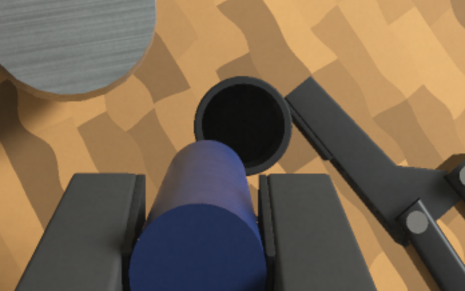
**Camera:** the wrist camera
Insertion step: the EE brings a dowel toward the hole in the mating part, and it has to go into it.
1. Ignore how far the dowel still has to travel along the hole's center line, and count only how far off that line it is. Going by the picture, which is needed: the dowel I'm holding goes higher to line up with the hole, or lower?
higher
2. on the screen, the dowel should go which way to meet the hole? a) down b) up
b
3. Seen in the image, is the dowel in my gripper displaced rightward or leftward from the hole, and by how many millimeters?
Leftward, 7.7 mm
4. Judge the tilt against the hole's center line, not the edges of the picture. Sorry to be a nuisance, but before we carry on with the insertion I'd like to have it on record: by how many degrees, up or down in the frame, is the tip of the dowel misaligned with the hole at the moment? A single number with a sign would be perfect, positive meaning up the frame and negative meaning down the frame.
+4°
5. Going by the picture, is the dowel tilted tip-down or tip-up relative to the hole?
tip-up
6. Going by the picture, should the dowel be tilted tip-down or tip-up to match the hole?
tip-down
